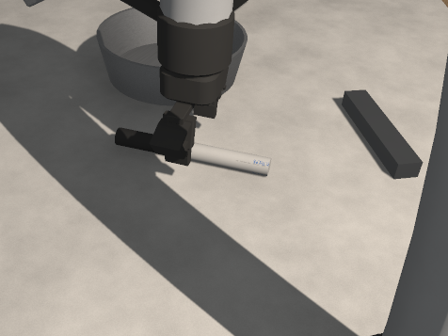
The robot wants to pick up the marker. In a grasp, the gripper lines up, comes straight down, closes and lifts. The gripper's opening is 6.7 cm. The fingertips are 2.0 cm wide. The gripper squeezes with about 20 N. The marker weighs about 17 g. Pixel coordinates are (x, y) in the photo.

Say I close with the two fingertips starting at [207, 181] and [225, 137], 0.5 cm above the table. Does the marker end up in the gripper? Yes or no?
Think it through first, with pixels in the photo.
Way in: clear.
The fingers overlap it by 1.1 cm from their tips.
Width at the pads: 1.5 cm
Once gripped, the pads press on it head-on.
Weight: about 17 g
Center of mass: [191, 151], 2.3 cm horizontally from the middle of where it's gripped
The pads can hold that.
Answer: Yes
